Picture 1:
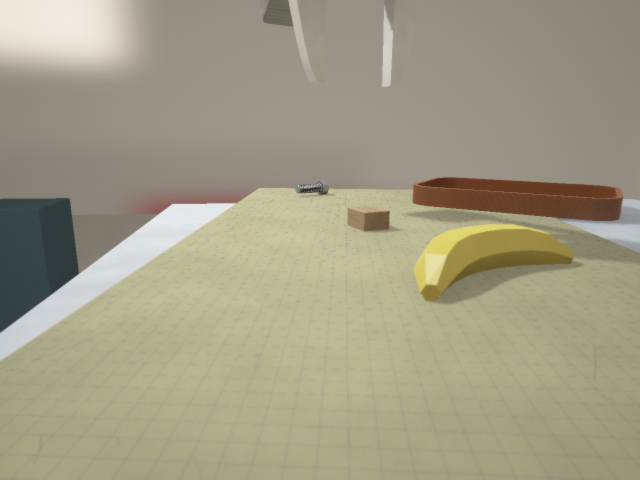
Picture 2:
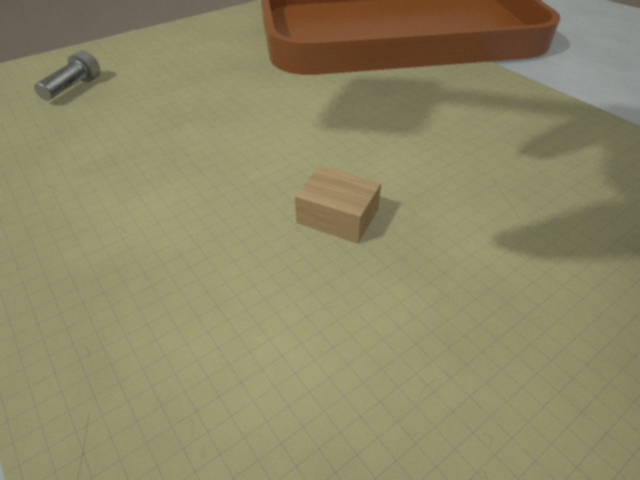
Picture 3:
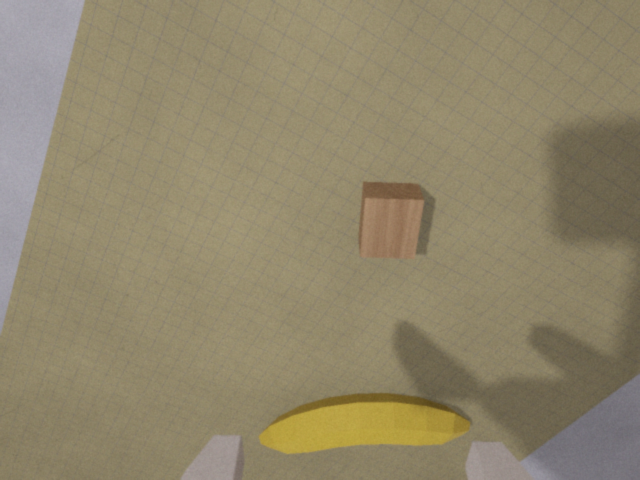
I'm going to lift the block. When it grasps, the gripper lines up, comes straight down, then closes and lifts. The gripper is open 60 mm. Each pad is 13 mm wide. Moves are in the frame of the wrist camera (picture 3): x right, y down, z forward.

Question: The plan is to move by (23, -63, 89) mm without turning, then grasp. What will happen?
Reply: It's held firmly, and lifts cleanly.

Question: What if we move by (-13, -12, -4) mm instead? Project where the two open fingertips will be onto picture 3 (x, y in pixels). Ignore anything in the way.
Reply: (189, 407) and (422, 413)

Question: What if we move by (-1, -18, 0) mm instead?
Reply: (240, 380) and (466, 385)

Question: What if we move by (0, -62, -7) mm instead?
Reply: (238, 211) and (477, 216)

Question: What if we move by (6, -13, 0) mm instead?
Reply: (266, 399) and (492, 404)
